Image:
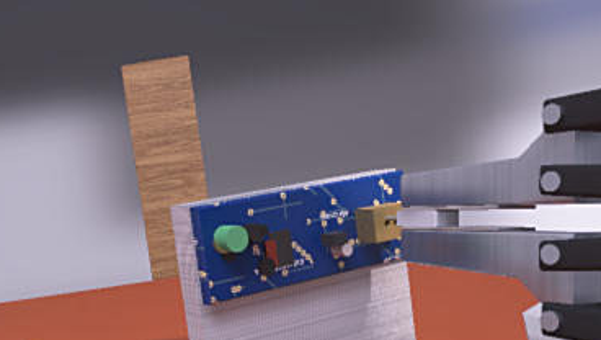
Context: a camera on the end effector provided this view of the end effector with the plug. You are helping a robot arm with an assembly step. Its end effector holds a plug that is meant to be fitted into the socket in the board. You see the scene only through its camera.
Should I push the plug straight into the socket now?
No. Tilt the plug's rear end 7° further from the camera, pivoting on its leading end. Twist it 9° anticlockwise, as seen from its rear end. Move the plug 1.3 mm toward the bottom of the picture. Then slide it straight in.
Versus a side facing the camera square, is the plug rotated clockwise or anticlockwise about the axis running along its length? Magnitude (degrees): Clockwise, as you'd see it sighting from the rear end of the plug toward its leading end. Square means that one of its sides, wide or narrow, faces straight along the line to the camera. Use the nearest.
Can't tell exactly from this view: probably between 12° clockwise and 20° anticlockwise. A closer look or another angle would help.
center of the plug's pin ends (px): (392, 217)
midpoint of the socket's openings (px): (392, 222)
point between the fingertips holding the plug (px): (419, 218)
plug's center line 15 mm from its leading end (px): (426, 218)
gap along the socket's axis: 0.4 mm
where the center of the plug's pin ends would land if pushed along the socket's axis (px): (391, 217)
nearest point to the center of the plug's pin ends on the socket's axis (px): (393, 222)
